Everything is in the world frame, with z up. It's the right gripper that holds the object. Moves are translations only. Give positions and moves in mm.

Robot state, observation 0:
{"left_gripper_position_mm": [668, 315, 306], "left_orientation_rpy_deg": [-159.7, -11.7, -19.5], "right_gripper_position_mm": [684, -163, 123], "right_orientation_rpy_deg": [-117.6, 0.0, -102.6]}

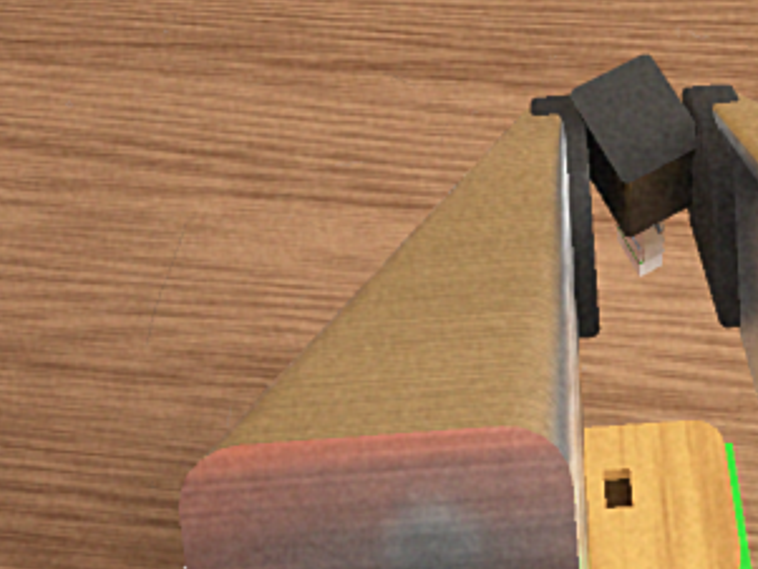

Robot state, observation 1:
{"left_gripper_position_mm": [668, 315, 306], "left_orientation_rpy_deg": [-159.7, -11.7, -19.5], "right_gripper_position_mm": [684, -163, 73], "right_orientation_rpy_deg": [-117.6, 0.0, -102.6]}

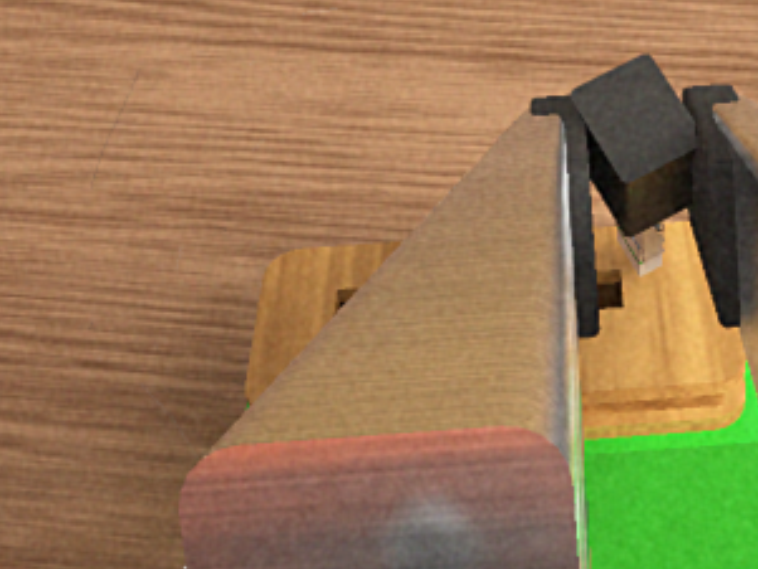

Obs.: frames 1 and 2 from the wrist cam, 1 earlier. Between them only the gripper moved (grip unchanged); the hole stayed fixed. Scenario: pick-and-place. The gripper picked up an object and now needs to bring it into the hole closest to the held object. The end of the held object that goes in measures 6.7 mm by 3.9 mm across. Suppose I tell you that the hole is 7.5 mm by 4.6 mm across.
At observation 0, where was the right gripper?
[684, -163, 123]
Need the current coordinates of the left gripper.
[668, 315, 306]
